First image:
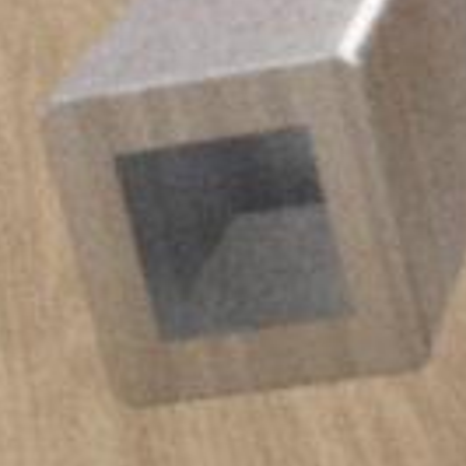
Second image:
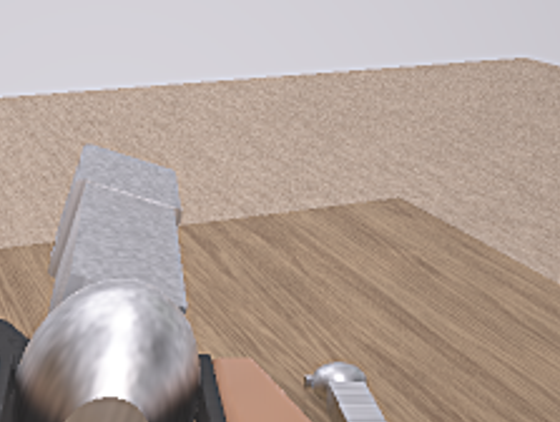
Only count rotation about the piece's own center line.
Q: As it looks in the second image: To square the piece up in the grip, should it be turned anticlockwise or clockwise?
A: anticlockwise
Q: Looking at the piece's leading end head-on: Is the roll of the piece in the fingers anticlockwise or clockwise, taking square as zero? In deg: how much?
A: anticlockwise, 18 deg
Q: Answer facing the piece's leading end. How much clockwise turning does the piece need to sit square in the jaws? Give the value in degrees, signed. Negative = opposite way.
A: +18
